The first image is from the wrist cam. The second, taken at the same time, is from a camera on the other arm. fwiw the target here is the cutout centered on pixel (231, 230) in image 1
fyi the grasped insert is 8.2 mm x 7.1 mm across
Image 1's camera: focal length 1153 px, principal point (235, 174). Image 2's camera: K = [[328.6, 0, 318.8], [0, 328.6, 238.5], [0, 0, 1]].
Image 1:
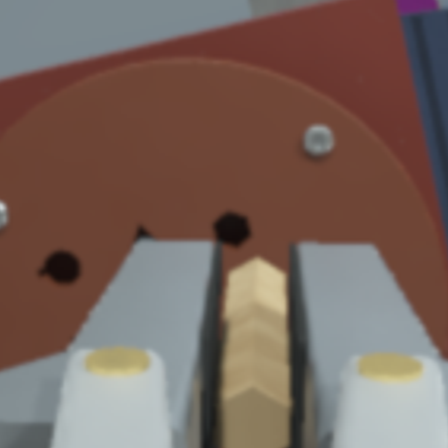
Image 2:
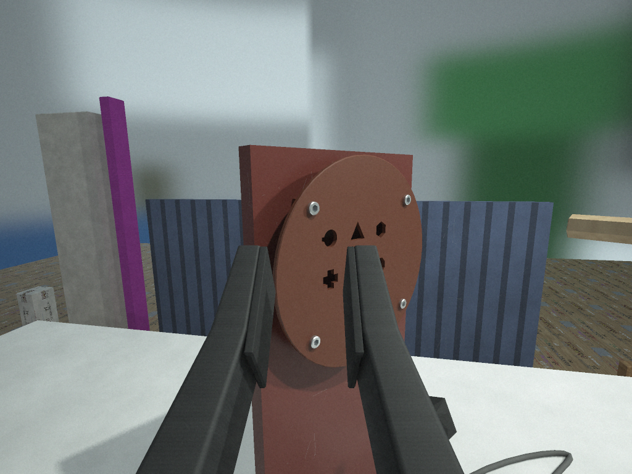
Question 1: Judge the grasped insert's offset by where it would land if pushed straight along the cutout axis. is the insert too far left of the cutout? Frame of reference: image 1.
no

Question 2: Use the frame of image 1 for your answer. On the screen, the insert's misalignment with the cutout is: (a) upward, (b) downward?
(a) upward

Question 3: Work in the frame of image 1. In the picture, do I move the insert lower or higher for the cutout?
Move it lower in the picture.

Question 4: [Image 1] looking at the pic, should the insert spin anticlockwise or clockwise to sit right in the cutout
anticlockwise

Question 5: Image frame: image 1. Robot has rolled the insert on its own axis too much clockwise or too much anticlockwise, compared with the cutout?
clockwise
